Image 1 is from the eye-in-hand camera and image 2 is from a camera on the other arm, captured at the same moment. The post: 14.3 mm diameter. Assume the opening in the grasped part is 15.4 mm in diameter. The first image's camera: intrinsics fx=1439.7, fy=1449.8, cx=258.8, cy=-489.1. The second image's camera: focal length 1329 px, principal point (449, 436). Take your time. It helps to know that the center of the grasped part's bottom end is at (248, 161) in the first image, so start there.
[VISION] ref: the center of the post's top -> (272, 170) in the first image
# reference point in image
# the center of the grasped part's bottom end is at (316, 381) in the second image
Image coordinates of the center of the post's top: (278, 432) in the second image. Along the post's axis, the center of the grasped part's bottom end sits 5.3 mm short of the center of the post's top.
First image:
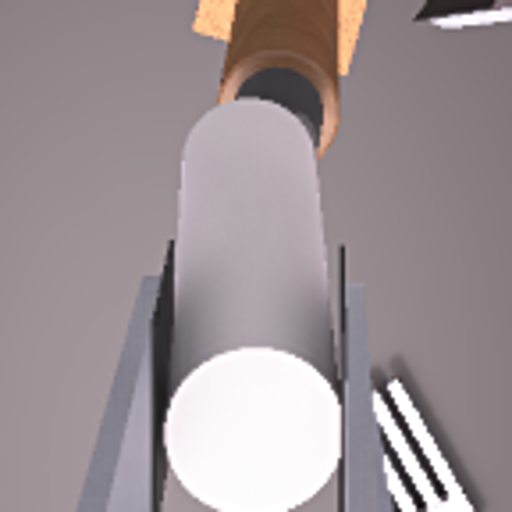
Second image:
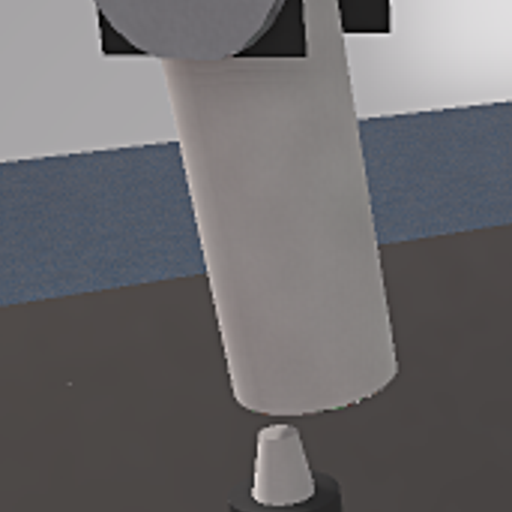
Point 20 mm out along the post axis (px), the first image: (266, 244)
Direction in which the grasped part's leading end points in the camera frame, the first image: [-0.02, -0.10, 1.00]
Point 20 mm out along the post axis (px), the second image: (261, 260)
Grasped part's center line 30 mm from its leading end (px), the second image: (265, 114)
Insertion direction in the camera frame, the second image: [0.04, 0.92, 0.39]
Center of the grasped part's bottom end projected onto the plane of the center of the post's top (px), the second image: (320, 425)
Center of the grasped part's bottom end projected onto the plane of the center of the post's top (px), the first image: (251, 143)
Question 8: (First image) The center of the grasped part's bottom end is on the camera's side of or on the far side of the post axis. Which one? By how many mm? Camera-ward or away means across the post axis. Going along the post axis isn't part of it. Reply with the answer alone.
Camera's side, 3.4 mm
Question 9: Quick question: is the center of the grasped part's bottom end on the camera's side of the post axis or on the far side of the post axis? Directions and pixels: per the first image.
Camera's side
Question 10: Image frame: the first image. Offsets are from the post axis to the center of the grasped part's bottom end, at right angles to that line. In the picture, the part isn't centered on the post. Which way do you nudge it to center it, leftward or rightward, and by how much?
Rightward, 3.5 mm
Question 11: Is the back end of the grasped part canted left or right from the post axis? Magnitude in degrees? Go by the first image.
Right, 4.5°
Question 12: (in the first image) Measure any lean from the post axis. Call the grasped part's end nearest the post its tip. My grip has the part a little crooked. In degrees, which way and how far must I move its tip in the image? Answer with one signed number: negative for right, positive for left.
-4.5°
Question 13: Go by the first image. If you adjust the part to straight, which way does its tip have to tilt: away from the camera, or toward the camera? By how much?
Away from the camera, 3.8 degrees
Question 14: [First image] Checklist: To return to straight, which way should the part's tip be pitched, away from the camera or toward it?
The tip should be pitched 3.8° away from the camera.
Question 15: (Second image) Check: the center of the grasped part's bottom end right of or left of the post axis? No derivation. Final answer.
Right
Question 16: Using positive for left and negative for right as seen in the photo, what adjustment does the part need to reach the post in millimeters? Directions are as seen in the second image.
+4.8 mm
